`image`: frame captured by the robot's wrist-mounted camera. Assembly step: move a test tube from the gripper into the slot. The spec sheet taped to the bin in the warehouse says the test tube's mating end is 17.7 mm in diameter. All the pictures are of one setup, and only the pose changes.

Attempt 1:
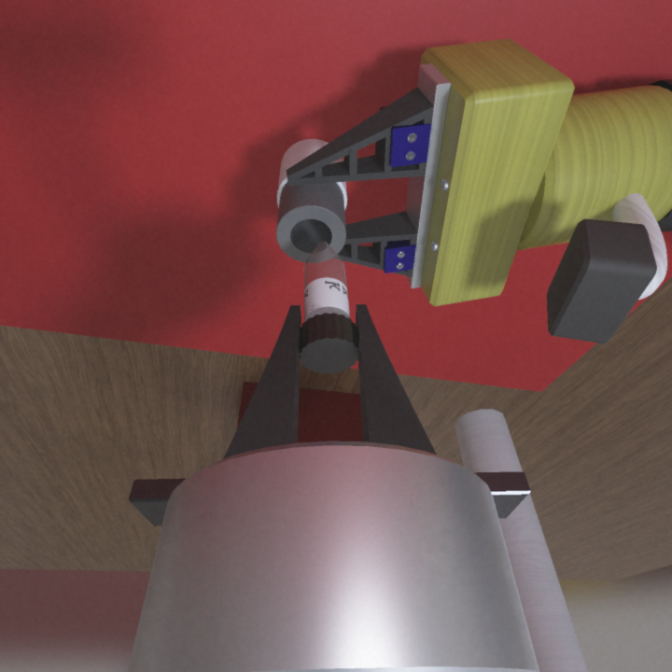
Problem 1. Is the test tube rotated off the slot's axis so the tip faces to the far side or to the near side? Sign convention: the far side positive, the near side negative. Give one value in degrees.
-1.2
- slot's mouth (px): (311, 236)
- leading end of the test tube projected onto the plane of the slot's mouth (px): (322, 236)

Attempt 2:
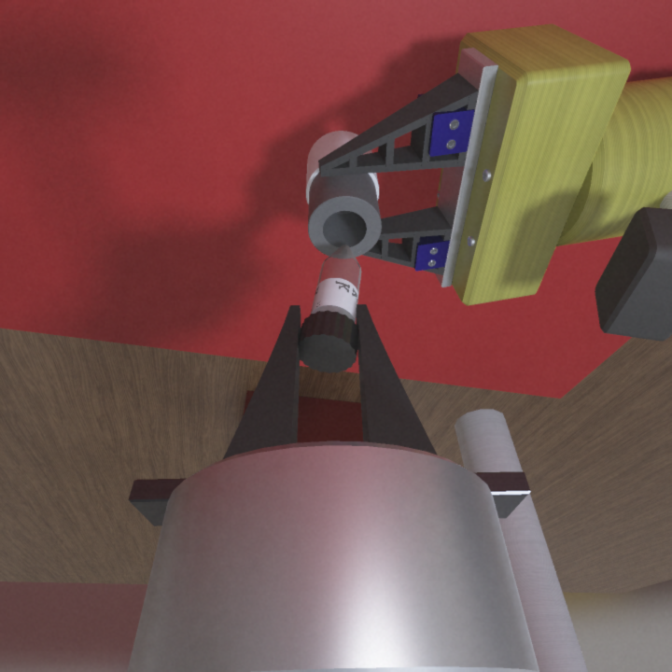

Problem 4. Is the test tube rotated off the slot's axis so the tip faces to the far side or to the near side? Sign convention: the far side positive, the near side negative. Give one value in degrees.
+0.7
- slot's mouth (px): (344, 230)
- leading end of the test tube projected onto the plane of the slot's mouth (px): (345, 248)

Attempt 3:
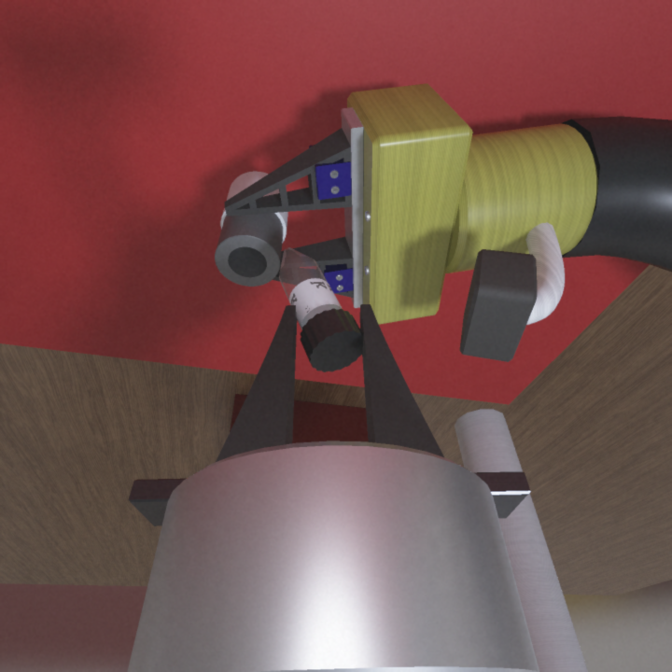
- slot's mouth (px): (247, 262)
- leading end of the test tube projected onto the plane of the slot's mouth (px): (289, 233)

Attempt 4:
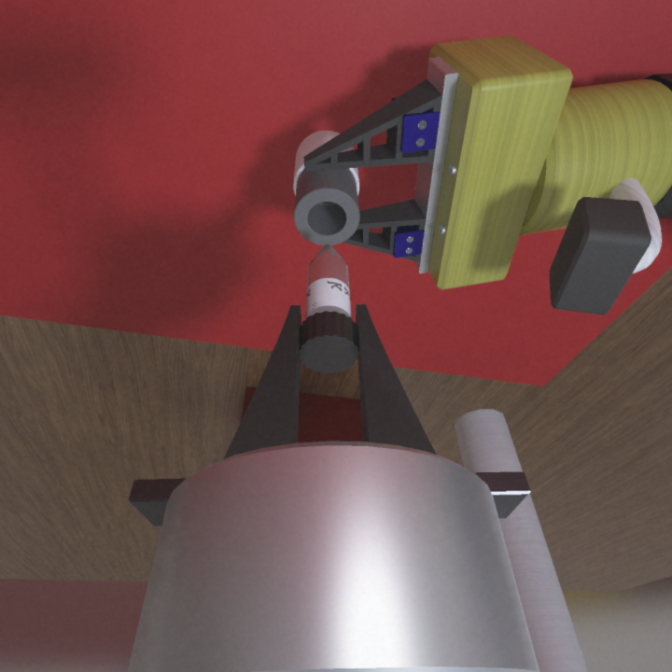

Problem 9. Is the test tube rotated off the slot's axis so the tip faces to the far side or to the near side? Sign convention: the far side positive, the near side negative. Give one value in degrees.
0.0
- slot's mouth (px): (327, 219)
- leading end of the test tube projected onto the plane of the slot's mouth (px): (327, 219)

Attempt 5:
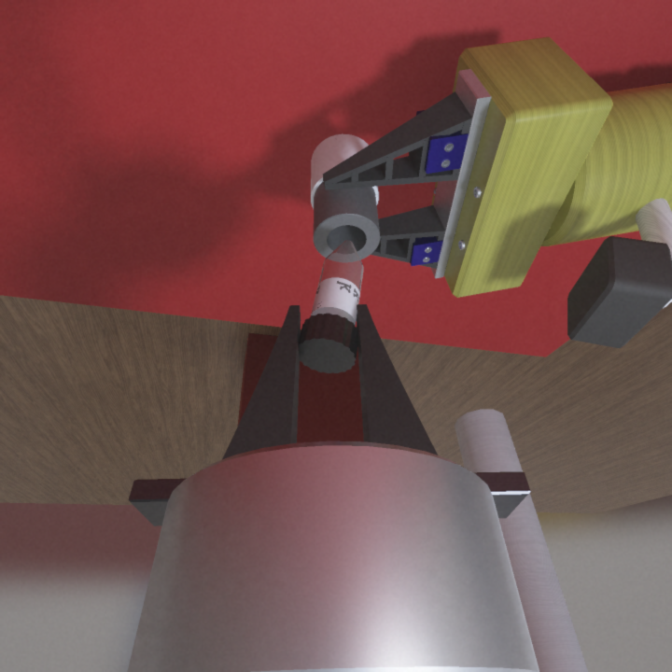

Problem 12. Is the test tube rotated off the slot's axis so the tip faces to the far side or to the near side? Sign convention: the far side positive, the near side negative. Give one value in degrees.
+5.6
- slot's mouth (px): (346, 240)
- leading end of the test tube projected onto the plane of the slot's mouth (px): (347, 225)

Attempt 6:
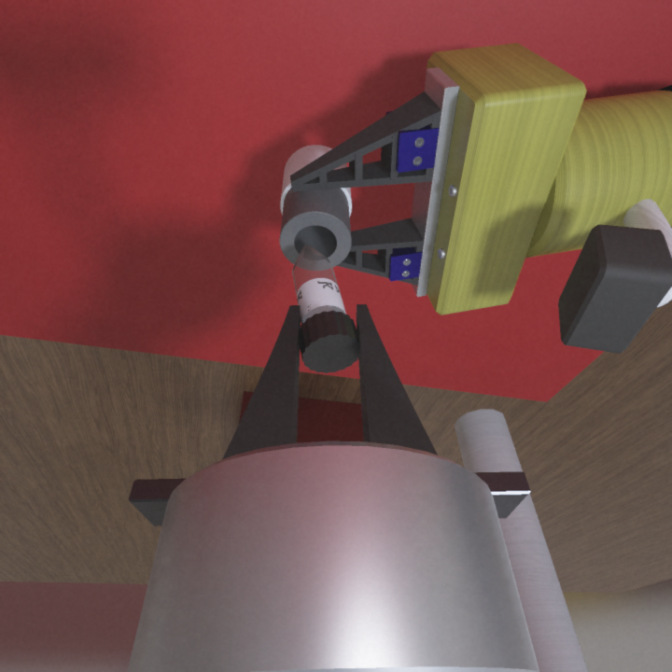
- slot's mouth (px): (315, 243)
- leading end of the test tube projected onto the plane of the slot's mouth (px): (307, 247)

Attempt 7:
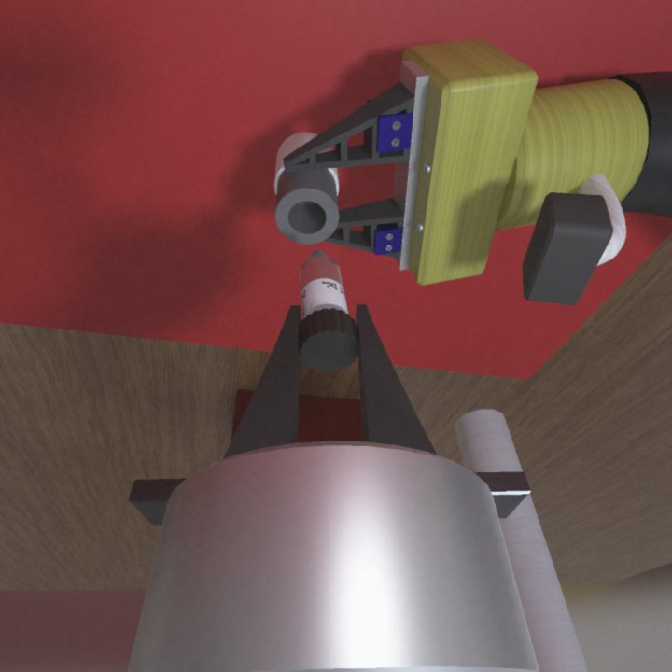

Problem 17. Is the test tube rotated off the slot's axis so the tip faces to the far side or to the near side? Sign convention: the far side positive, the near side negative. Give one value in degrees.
+3.7
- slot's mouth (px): (307, 218)
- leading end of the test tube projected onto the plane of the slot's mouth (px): (316, 217)

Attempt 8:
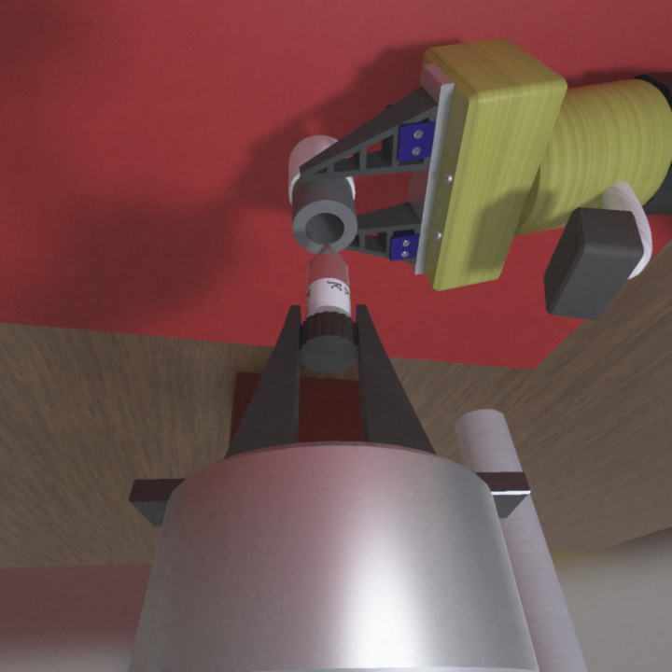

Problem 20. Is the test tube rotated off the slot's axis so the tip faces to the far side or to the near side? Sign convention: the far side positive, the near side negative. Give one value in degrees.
+3.1
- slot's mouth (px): (324, 229)
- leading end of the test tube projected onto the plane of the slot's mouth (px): (325, 221)
